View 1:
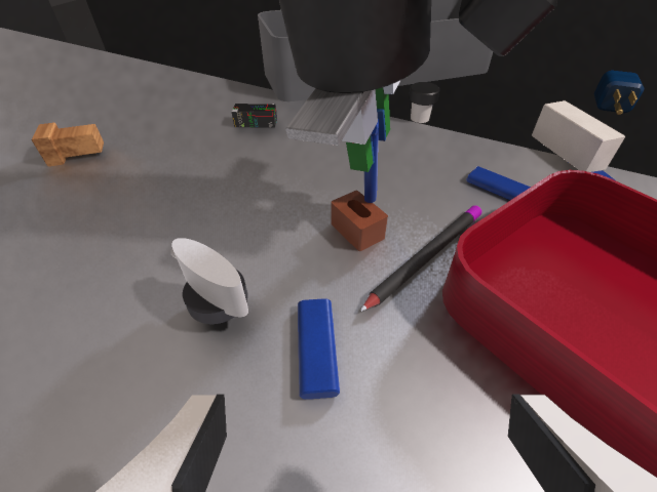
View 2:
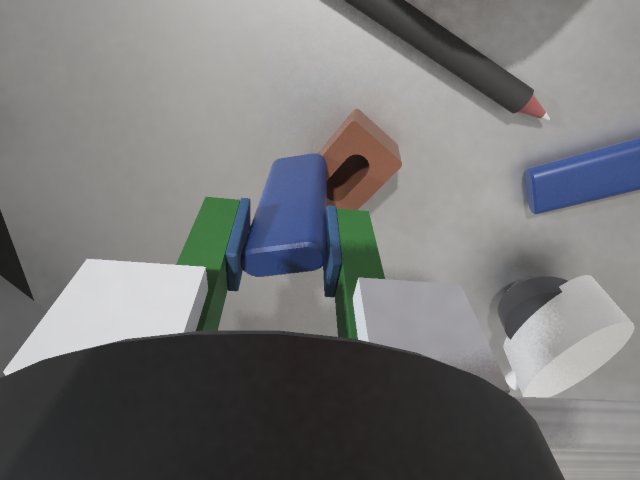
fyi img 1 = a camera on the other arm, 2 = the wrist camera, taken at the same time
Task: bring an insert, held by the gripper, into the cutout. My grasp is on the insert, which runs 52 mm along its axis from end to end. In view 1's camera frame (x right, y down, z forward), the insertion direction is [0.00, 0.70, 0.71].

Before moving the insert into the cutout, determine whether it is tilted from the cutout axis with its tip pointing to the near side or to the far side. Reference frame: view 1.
Far side
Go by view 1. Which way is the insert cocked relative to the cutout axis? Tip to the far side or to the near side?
Far side
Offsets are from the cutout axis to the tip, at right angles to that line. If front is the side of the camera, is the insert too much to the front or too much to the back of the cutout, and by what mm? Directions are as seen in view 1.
Too much to the back, 14.6 mm.
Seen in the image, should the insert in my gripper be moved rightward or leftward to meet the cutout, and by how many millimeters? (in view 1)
Leftward, 6.8 mm
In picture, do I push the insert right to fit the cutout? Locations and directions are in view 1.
No
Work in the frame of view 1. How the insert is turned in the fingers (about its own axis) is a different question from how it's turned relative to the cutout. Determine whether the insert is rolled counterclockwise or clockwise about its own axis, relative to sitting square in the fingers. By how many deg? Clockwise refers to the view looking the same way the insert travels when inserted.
16° counterclockwise
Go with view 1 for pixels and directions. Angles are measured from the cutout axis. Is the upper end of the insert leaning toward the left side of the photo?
Yes
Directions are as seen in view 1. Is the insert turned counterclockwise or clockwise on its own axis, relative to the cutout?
Clockwise
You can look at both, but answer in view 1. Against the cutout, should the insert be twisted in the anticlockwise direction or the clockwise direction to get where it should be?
anticlockwise
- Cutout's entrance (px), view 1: (358, 208)
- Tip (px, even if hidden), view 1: (370, 193)
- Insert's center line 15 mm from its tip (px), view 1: (370, 176)
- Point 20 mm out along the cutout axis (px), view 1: (360, 182)
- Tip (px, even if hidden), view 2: (298, 166)
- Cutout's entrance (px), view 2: (345, 178)
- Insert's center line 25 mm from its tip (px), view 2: (292, 201)
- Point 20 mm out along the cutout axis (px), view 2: (340, 204)
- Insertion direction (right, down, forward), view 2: [0.13, -0.52, 0.84]
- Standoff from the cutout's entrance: 0.11 cm
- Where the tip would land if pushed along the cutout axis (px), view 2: (299, 164)
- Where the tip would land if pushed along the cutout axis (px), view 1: (370, 195)
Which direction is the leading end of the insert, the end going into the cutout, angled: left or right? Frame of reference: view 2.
left
